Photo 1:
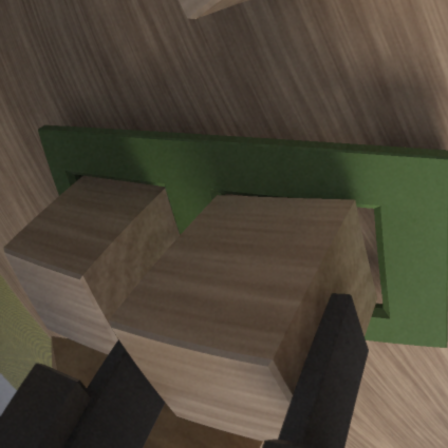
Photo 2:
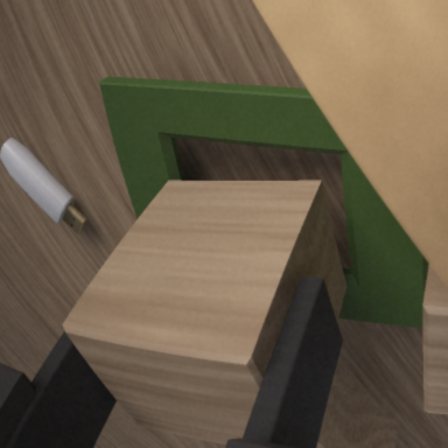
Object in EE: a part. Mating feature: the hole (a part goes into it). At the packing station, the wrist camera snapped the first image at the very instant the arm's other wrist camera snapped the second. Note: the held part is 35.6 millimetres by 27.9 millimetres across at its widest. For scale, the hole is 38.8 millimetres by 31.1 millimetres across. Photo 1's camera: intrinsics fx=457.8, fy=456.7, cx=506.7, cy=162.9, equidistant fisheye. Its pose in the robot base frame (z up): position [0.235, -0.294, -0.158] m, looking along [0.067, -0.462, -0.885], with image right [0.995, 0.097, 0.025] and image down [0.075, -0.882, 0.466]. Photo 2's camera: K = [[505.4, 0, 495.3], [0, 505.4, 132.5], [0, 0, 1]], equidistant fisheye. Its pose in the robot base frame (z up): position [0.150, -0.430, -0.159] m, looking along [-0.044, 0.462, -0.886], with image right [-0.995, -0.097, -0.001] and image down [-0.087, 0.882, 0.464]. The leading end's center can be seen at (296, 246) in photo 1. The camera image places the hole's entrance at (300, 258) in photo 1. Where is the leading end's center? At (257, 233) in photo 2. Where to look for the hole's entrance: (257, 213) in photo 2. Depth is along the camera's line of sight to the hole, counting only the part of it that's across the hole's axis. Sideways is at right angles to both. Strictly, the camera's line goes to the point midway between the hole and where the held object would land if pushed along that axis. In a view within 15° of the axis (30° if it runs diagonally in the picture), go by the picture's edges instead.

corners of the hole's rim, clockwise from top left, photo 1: (217, 197), (372, 212), (382, 313), (246, 293)
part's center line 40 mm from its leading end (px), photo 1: (219, 382)
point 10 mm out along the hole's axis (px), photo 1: (286, 286)
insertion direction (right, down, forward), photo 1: [-0.02, -0.47, 0.88]
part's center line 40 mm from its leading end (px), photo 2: (187, 385)
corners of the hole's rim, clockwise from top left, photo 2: (166, 141), (338, 159), (350, 279), (198, 255)
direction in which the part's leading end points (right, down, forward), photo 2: [-0.05, -0.47, 0.88]
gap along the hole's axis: 1.0 mm
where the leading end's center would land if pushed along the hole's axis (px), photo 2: (259, 230)
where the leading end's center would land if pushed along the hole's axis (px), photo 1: (298, 244)

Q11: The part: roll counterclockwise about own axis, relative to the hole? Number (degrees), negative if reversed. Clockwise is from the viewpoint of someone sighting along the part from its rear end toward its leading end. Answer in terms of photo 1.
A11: +6

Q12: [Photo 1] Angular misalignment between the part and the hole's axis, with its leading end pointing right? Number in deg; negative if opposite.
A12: +2

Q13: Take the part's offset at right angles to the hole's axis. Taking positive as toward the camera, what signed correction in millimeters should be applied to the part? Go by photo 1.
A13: -4.1 mm

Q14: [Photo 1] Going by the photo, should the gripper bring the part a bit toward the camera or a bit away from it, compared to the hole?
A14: A bit away from the camera, 4.1 mm.

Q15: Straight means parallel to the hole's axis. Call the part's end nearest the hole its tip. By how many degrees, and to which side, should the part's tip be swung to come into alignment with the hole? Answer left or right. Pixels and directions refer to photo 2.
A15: 2 degrees, right
